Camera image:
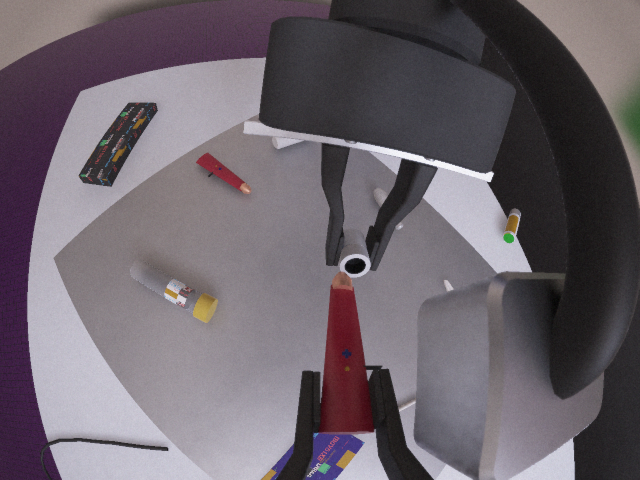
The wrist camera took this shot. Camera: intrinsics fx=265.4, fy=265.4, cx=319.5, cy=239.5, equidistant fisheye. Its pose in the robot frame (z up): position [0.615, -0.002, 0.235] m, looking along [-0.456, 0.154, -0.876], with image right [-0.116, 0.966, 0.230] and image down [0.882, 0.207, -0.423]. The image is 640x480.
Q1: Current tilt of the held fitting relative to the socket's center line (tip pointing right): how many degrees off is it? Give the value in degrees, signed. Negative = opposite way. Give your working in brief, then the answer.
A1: Tip at (341, 275)
50 mm back along its center line: (345, 369)
If it were straight, that would be at (349, 365)
The difference has a component of 5.4 px left
At about 2.67 px/mm, that's 5.4 / 2.67 = 2.0 mm
Its tail end leans asin(2.0 / 50) = 2° that way, so its tip points right
Answer: 2
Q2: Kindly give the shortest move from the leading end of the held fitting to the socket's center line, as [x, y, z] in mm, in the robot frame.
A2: [-0.6, 7.6, 1.2]
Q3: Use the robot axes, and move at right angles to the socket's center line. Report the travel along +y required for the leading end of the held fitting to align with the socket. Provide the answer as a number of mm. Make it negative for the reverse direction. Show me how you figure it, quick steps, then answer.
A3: Move right ≈ 7.5 mm, along [-0.20, 0.91, 0.37]
Move to the far side ≈ 2.0 mm, along [0.43, 0.41, -0.80]
y: 7.5 × 0.91 + 2.0 × 0.41 = 7.6 mm
Answer: 7.6
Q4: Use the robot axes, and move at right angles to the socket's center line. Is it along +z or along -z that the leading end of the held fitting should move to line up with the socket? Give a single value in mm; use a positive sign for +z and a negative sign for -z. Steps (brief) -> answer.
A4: Move right ≈ 7.5 mm, along [-0.20, 0.91, 0.37]
Move to the far side ≈ 2.0 mm, along [0.43, 0.41, -0.80]
z: 7.5 × 0.37 + 2.0 × -0.8 = 1.2 mm
Answer: 1.2
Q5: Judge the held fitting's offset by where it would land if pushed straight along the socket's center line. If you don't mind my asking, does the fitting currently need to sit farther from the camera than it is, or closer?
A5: farther
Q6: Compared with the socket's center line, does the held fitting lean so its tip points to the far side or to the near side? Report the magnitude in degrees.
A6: Near side, 4°
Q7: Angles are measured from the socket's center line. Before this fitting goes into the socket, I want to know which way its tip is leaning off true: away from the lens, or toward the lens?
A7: Toward the lens
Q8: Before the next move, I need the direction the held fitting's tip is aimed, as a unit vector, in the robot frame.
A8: [-0.92, 0.01, -0.40]
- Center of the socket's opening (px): (355, 266)
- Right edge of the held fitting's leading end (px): (346, 274)
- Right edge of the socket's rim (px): (365, 264)
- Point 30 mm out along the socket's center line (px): (362, 310)
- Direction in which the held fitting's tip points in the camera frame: [0.02, -0.64, 0.77]
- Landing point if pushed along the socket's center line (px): (340, 265)
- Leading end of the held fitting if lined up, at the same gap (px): (356, 275)
